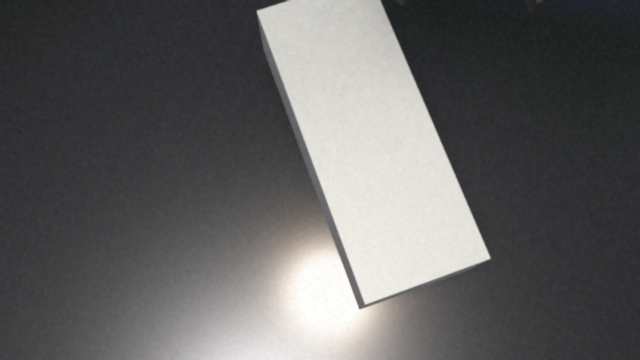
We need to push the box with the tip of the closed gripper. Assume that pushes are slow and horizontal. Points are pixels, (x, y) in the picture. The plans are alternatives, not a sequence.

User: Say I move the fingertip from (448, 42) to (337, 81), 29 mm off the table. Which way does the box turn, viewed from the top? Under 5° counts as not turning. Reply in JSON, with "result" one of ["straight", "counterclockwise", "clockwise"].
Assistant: {"result": "counterclockwise"}

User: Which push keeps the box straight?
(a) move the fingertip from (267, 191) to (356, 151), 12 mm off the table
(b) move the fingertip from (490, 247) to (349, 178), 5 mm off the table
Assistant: (a)

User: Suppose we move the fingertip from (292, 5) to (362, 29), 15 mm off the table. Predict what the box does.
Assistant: It slides, and turns clockwise by about 15° (seen from above).

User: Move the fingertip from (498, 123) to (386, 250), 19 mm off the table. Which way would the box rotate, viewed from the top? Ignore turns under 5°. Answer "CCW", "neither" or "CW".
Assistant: CW

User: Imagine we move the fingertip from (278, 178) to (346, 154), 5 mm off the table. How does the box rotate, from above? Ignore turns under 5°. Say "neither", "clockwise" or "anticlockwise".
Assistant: neither

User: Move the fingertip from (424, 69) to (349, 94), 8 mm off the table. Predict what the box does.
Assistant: It slides, and turns counterclockwise by about 20° (seen from above).

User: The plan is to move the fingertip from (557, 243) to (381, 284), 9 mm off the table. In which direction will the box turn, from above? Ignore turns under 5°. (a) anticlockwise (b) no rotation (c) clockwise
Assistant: c
